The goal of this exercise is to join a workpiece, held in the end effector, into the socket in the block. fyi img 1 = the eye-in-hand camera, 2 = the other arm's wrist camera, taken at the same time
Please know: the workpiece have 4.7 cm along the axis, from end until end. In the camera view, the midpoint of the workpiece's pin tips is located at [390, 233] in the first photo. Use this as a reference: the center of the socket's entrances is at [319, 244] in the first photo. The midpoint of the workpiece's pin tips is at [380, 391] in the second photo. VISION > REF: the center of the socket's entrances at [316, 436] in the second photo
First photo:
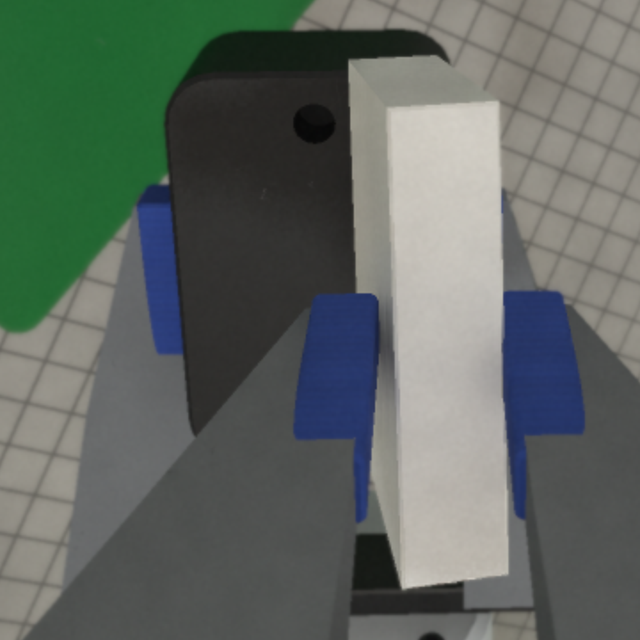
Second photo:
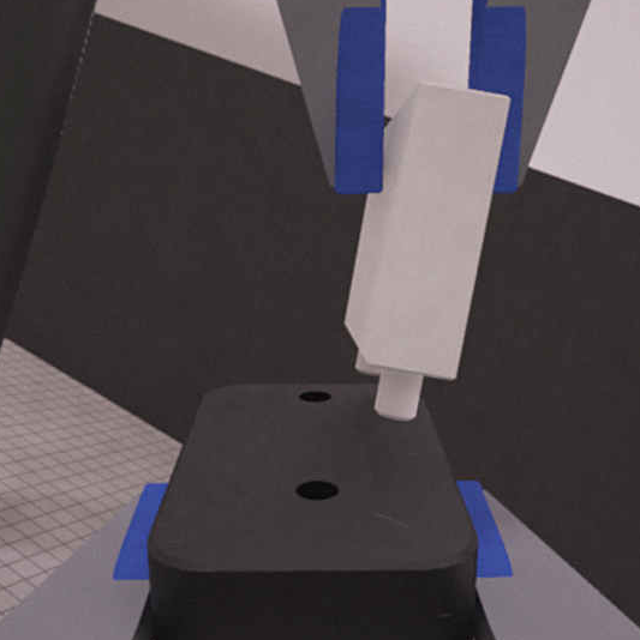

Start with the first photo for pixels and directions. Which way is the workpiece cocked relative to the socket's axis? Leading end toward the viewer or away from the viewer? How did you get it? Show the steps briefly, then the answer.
Leading end at [390, 233]
30 mm back along its center line: [424, 300]
If it were straight, that would be at [382, 339]
The difference has a component of 40.4 px toward the viewer
At about 7.22 px/mm, that's 40.4 / 7.22 = 5.6 mm
Its back end leans asin(5.6 / 30) = 11° that way, so its leading end points away from the viewer
=> away

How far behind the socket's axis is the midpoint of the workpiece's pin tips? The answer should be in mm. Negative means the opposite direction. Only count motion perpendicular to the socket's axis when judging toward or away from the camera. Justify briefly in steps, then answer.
The first photo: leading end at [390, 233], socket at [319, 244]
The second photo: leading end at [380, 391], socket at [316, 436]
Let g be the gap along the axis, d the offset away from the first photo's camera, and s the offset to the right in the first photo
s ≈ 10.4 mm
In the first photo it looks -3.4 mm out along the axis: 0.45 g + 0.89 d - 0.06 s = -3.4
In the second photo it looks 7.8 mm out along the axis: 0.92 g - 0.39 d - 0.06 s = 7.8
Solving: g = 6.5 mm, d = -6.4 mm
=> -6.4

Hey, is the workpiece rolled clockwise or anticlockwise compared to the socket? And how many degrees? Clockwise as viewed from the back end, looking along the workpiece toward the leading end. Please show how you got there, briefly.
Across its leading end, its midline runs from [370, 235] to [410, 232]
Matched to the socket, that would run from [370, 235] to [410, 232]
So it's rolled about 0°
=> 0°

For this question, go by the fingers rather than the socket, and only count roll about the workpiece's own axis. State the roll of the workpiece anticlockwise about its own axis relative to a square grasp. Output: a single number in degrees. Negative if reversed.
1

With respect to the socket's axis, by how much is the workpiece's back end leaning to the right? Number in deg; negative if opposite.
9

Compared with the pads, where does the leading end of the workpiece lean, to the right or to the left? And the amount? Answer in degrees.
left, 10°

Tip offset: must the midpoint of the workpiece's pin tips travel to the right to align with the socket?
no

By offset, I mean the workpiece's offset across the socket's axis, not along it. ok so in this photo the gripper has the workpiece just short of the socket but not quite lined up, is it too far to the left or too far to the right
too far to the right

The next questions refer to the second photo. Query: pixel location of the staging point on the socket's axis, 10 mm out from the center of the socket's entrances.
[315, 381]

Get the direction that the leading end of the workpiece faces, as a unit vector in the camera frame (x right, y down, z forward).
[-0.17, 0.98, 0.11]

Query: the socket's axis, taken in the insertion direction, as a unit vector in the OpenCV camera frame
[0.01, 0.96, 0.28]

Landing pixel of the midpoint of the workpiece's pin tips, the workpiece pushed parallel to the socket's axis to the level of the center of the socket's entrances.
[380, 425]

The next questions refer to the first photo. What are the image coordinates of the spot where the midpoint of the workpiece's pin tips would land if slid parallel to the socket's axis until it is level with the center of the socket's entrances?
[391, 215]
